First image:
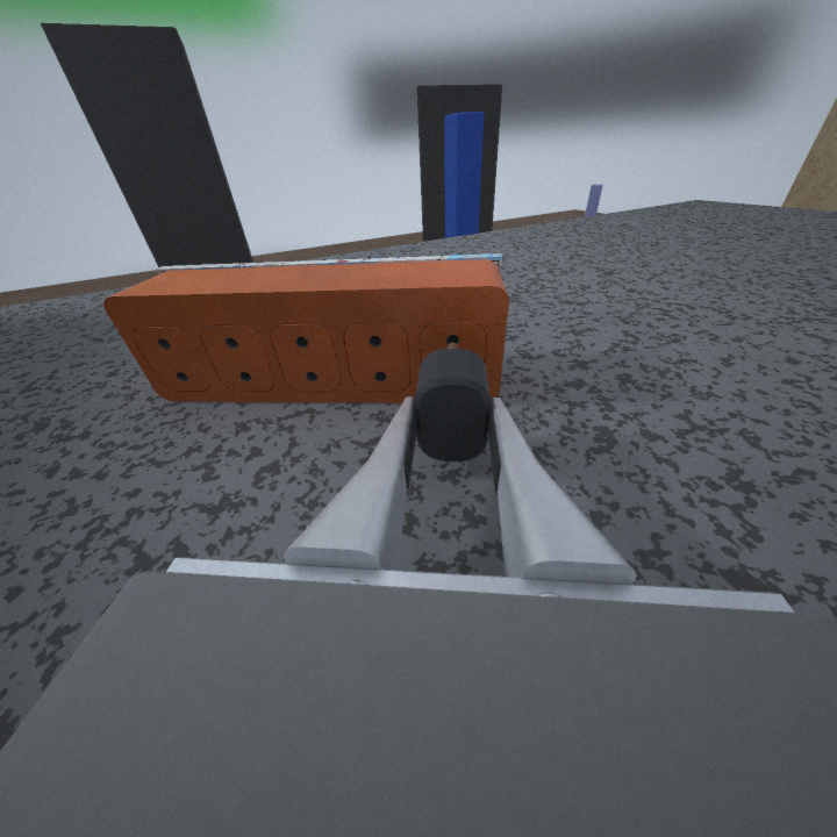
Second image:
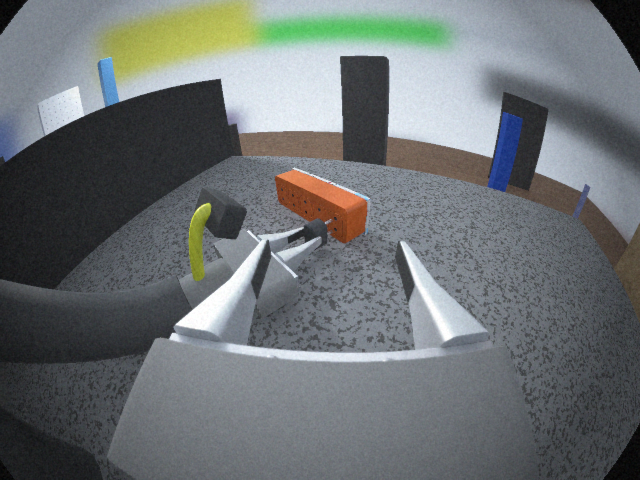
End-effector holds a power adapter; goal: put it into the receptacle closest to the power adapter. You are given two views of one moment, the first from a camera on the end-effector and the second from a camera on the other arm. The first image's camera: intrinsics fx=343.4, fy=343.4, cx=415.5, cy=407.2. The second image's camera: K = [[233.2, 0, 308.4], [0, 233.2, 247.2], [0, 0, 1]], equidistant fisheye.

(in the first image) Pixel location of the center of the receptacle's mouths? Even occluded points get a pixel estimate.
(452, 359)
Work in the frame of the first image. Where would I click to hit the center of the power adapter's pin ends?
(452, 365)
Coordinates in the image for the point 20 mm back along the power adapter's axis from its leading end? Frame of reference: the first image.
(452, 390)
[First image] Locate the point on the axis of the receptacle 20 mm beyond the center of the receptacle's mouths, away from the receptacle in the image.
(452, 382)
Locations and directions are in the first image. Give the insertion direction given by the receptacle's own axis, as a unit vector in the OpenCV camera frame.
[0.09, -0.60, 0.79]
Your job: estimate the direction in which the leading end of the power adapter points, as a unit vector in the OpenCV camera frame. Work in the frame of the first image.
[0.09, -0.60, 0.79]
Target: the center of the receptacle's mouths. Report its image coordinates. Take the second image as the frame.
(335, 224)
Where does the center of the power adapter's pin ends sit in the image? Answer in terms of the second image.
(332, 225)
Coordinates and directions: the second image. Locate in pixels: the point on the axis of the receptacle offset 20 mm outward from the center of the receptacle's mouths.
(325, 229)
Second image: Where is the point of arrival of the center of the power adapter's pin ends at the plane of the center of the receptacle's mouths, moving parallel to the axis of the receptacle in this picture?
(335, 224)
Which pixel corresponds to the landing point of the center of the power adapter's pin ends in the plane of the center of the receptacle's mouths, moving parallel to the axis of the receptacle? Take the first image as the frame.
(452, 358)
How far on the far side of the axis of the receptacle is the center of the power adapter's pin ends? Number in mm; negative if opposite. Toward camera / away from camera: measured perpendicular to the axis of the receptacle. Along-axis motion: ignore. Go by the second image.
-0.2
